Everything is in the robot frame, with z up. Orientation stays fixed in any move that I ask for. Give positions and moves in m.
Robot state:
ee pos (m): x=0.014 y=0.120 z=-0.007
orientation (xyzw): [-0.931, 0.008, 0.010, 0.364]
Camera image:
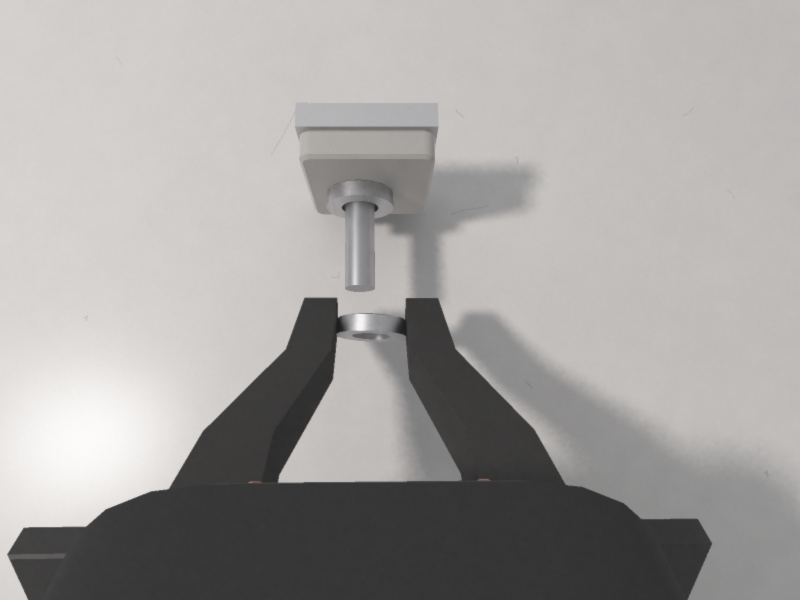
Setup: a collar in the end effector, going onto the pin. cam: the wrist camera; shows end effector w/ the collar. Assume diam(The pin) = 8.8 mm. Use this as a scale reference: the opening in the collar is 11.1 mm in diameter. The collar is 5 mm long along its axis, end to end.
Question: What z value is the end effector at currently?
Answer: -0.007 m
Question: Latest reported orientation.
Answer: [-0.931, 0.008, 0.010, 0.364]
